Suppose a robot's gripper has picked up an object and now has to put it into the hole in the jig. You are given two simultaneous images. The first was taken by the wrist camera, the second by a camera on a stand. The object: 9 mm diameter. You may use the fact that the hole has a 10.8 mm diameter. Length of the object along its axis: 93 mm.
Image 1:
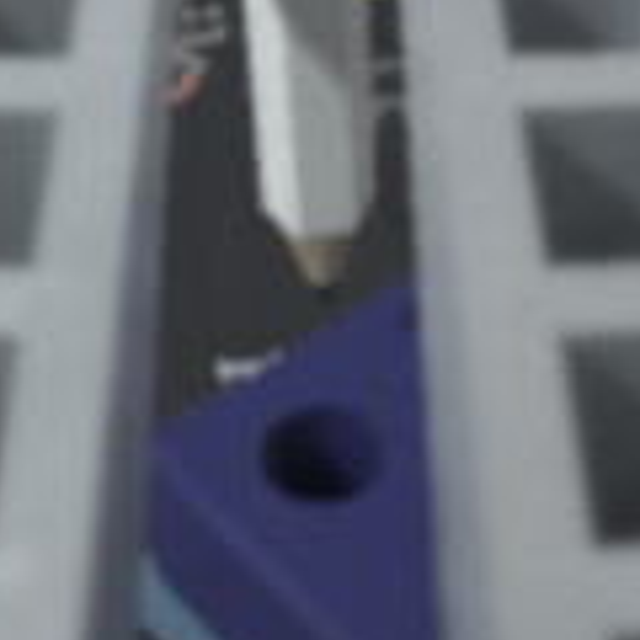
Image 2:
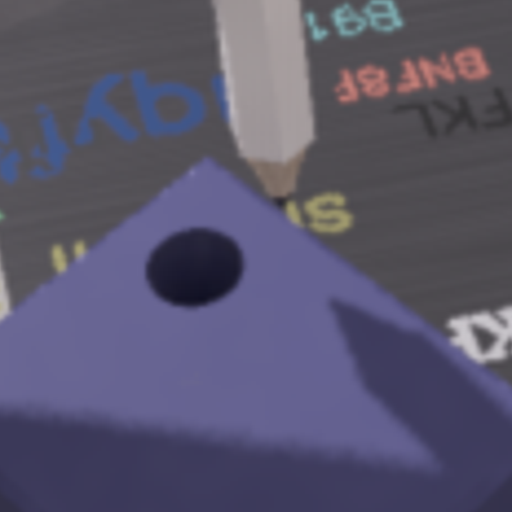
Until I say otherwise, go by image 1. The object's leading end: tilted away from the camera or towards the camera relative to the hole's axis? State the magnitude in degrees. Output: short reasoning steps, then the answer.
Leading end at [326, 296]
30 mm back along its center line: [308, 30]
If it were straight, that would be at [308, 30]
The difference has a component of 0.0 px away from the camera
At about 8.51 px/mm, that's 0.0 / 8.51 = 0.0 mm
Its tail end leans asin(0.0 / 30) = 0° that way
Final answer: 0°

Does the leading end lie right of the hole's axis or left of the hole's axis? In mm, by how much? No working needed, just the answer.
1.2 mm right

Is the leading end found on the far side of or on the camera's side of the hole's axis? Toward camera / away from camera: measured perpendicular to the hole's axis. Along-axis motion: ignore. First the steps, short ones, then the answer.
Image 1: leading end at [326, 296], hole at [322, 454]
Image 2: leading end at [282, 205], hole at [195, 267]
Let g be the gap along the axis, d the offset away from image 1's camera, and s the offset to the right in image 1
s ≈ 1.2 mm
In image 1 it looks 13.6 mm out along the axis: 0.61 g + 0.8 d = 13.6
In image 2 it looks 10.1 mm across the axis (right is positive): 1.0 d - 0.01 s = 10.1
Solving: g = 9.0 mm, d = 10.1 mm
Final answer: far side

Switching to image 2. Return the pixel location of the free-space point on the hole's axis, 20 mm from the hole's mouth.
[175, 145]

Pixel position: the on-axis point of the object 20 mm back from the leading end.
[266, 78]

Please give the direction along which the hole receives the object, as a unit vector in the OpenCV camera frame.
[0.07, 0.78, 0.62]

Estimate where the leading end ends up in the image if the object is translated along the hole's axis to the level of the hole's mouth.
[289, 259]

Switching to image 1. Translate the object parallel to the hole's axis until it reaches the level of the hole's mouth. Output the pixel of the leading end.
[330, 363]

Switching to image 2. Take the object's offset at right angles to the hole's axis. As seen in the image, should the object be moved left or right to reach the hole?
Left

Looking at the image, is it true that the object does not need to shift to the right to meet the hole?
Yes
